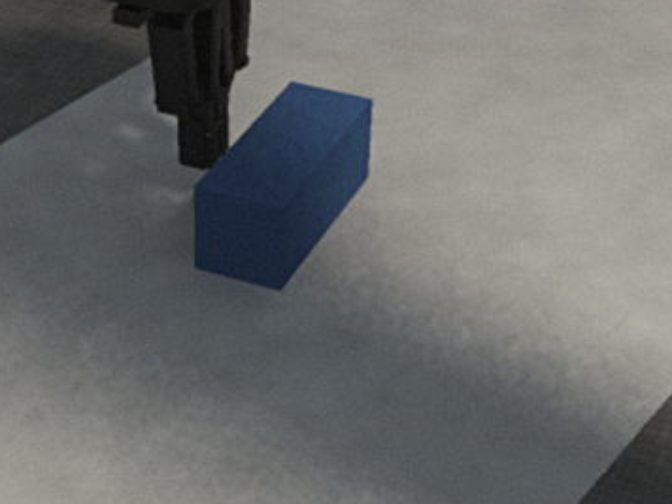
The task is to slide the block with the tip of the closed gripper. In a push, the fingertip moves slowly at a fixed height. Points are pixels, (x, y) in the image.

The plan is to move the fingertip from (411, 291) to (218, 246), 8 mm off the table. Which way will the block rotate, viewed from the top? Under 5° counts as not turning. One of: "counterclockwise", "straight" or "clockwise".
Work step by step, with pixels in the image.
In the image, it goes mostly left.
The center of mass is at (286, 181). Projected to the push's height, it's at (285, 203).
The push's line passes below the center of mass.
Pushing left, below the center of mass, turns it clockwise.
Answer: clockwise
